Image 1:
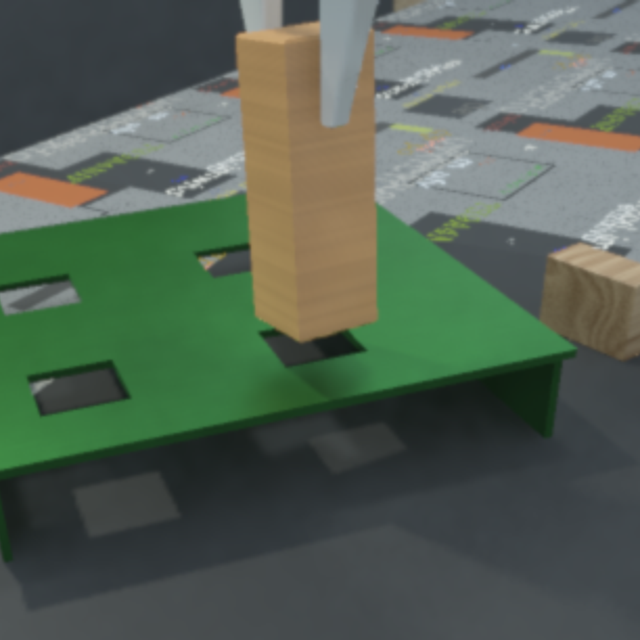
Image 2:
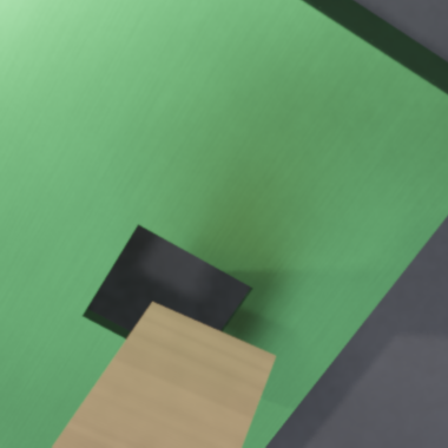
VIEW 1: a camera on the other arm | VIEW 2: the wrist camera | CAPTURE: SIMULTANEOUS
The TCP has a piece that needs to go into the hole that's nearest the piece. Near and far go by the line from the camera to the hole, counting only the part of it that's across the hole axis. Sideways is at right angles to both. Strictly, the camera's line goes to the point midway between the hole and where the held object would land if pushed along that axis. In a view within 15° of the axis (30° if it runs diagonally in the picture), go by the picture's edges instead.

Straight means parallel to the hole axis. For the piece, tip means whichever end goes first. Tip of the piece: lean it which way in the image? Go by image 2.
Left
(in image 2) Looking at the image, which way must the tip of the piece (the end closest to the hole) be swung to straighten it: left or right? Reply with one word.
left
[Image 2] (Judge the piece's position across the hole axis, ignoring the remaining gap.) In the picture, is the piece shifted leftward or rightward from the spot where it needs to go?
It's shifted rightward.
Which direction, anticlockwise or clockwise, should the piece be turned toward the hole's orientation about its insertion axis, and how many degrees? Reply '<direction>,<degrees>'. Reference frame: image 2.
clockwise,9
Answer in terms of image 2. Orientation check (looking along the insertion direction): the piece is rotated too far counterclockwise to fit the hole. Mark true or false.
True
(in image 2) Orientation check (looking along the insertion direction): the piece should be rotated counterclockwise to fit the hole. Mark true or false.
False
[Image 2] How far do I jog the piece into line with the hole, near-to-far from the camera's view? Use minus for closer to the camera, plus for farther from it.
-5 mm
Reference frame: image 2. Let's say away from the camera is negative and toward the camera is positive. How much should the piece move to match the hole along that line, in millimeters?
+5 mm
